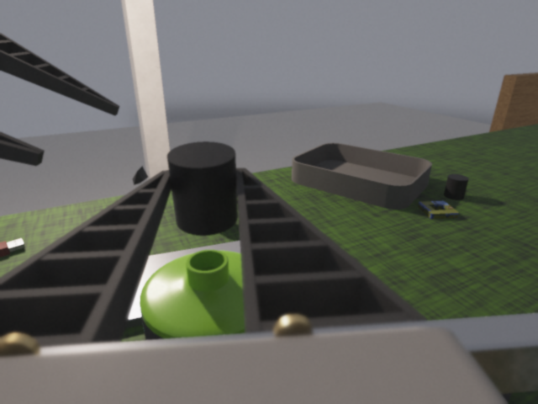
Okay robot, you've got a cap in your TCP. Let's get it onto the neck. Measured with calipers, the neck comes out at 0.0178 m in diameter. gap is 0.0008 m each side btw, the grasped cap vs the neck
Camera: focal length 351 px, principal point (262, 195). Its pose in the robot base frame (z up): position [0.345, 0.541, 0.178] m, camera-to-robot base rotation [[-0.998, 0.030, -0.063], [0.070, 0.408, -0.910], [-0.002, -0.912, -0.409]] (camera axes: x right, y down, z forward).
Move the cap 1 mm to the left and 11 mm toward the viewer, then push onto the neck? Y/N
No. That move goes the wrong way. Tilt the cap's tail end 5° away from the viewer, pivoting on its leading end. Shift the cap 1 mm to the left and 11 mm away from the viewer. Then guide it straight on.
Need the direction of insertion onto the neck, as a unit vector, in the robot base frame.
[0.00, 0.00, -1.00]
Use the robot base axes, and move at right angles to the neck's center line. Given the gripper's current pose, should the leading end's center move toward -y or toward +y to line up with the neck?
-y
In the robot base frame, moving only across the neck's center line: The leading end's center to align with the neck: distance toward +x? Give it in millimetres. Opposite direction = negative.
2
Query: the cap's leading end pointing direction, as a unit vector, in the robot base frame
[0.00, -0.09, -1.00]
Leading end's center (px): (207, 218)
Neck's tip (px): (207, 260)
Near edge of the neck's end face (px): (208, 273)
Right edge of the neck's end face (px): (228, 258)
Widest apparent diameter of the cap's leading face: 62 px
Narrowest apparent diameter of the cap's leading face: 33 px
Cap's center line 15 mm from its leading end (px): (204, 181)
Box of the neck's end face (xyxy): [185, 248, 228, 273]
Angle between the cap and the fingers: 85°
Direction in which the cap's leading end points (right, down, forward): [0.00, 0.87, 0.49]
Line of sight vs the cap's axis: 57°
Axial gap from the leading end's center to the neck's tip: 25 mm
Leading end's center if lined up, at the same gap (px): (202, 206)
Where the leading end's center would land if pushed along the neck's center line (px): (211, 275)
